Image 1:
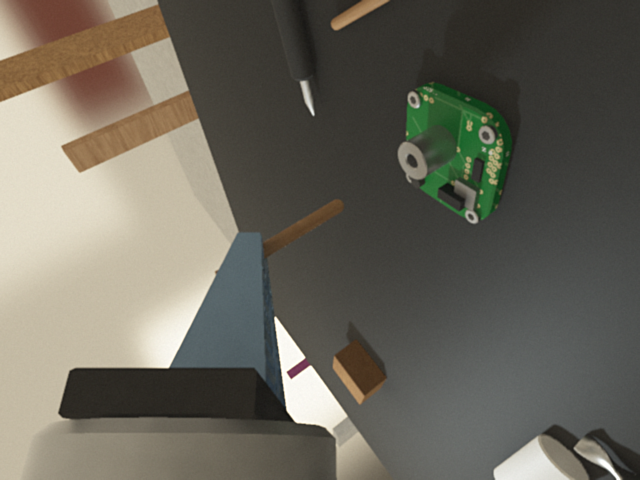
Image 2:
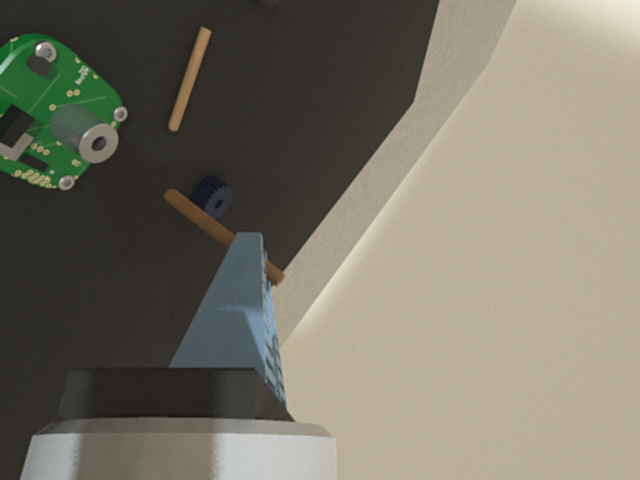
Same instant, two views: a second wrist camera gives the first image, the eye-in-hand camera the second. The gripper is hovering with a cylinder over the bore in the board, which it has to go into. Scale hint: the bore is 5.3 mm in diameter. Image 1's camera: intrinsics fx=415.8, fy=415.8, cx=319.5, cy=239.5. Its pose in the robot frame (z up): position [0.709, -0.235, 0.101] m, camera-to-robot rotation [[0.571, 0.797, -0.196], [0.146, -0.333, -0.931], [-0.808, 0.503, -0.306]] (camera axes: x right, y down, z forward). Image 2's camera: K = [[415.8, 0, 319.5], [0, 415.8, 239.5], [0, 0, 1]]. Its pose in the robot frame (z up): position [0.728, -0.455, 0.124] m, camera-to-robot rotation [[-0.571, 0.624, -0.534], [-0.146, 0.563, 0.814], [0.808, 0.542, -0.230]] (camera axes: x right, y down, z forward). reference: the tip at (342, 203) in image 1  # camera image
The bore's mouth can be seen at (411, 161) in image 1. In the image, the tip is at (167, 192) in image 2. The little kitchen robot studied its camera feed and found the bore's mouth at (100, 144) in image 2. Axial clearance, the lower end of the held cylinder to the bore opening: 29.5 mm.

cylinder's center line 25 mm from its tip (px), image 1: (277, 242)
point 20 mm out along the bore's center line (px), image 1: (365, 189)
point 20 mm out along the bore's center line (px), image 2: (144, 176)
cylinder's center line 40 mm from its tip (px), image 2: (267, 270)
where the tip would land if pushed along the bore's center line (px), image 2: (100, 144)
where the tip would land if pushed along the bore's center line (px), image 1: (411, 161)
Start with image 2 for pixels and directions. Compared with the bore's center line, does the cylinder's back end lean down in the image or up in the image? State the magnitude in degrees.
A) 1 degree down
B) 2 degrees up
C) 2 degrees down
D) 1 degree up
C
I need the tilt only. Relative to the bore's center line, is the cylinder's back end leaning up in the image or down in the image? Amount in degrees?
down, 2 degrees
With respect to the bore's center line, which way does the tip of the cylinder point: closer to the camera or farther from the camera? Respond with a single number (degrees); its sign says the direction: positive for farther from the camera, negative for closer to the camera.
-2
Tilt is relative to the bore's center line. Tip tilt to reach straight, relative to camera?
2° away from the camera.
